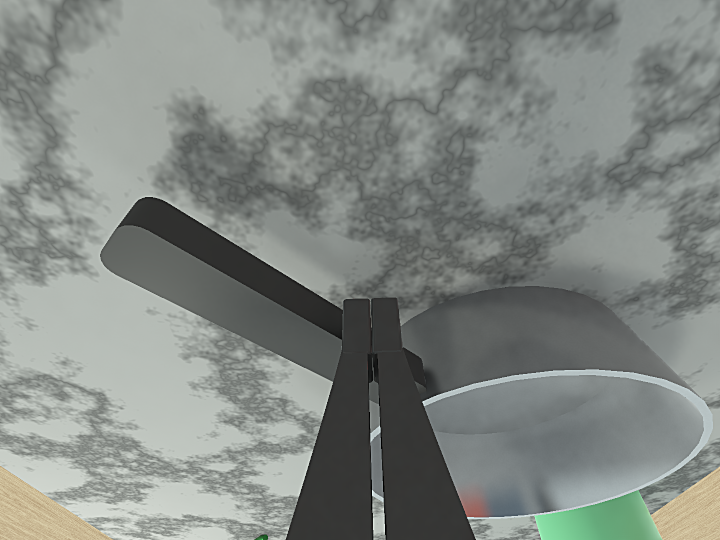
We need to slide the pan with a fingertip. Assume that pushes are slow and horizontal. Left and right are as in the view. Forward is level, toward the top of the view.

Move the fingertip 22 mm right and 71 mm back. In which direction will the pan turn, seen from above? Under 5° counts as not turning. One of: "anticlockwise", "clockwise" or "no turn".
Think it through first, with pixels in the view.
The push goes from (370, 313) to (415, 415).
In the view, it goes mostly down.
The center of mass is at (493, 397). Projected to the push's height, it's at (507, 443).
The push's line passes left of the center of mass.
Pushing down, left of the center of mass, turns it counterclockwise.
Answer: anticlockwise
